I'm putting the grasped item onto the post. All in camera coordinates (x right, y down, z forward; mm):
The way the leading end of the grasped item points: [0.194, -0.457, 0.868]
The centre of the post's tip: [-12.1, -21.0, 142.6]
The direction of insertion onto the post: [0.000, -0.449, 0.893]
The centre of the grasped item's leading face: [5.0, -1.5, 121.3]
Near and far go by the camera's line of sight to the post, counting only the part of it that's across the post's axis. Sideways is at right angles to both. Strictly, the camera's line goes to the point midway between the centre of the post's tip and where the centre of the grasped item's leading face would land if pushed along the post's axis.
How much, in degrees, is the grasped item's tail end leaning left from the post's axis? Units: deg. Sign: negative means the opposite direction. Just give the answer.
11.1
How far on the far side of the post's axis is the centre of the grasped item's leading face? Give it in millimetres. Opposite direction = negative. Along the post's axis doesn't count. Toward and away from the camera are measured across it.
7
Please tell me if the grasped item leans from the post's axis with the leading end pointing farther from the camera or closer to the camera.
closer
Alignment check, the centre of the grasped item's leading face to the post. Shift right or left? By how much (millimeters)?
left, 18 mm
